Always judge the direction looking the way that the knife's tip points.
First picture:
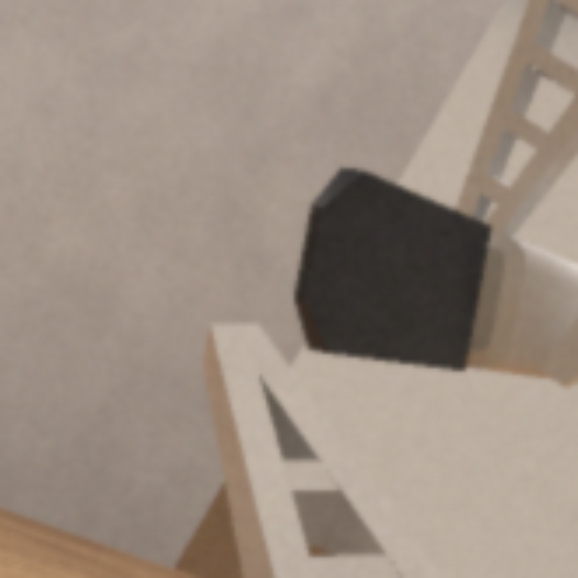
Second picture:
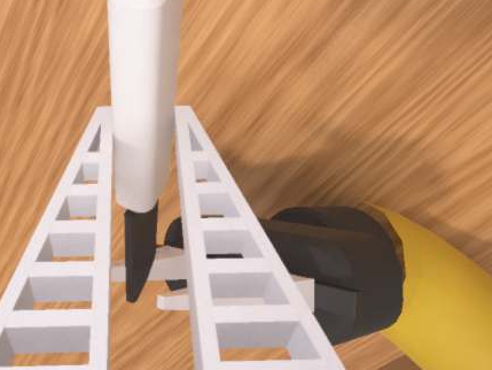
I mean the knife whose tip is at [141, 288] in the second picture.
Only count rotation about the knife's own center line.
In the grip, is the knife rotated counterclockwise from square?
No

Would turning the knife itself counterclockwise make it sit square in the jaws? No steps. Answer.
Yes
